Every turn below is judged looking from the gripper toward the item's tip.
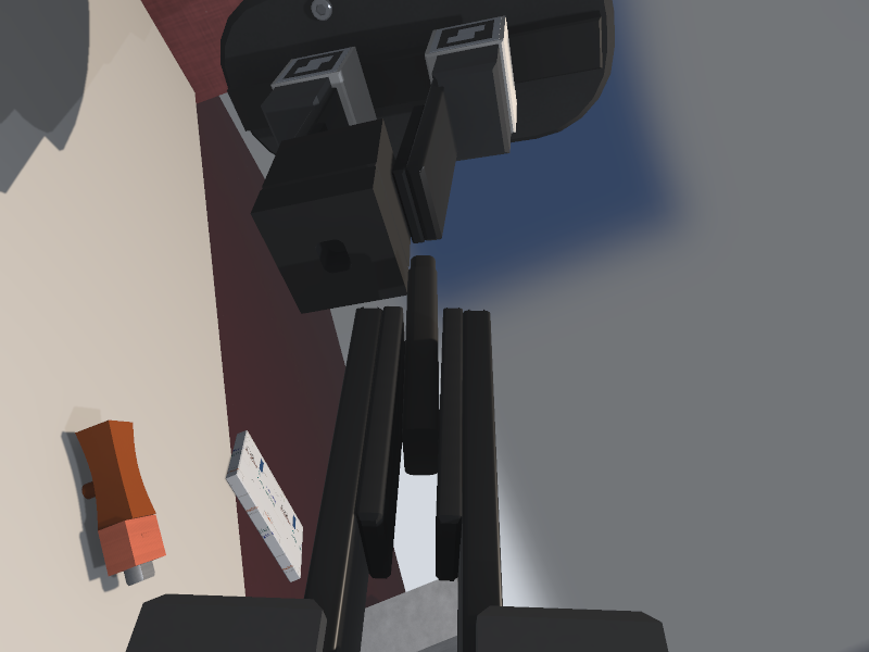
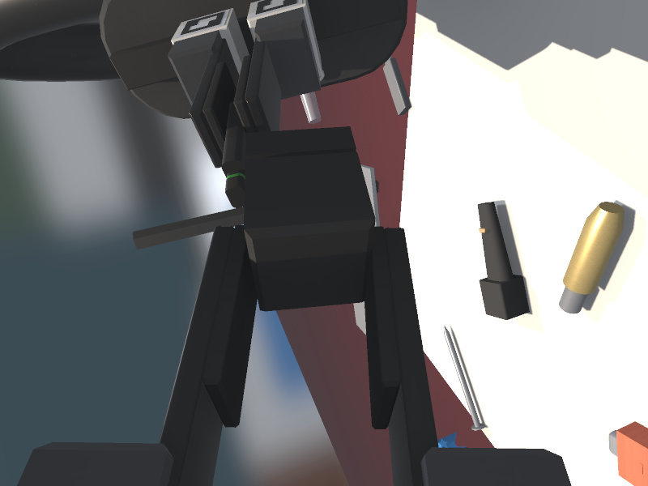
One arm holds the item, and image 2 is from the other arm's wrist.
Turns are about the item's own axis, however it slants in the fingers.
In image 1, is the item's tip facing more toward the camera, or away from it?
Away
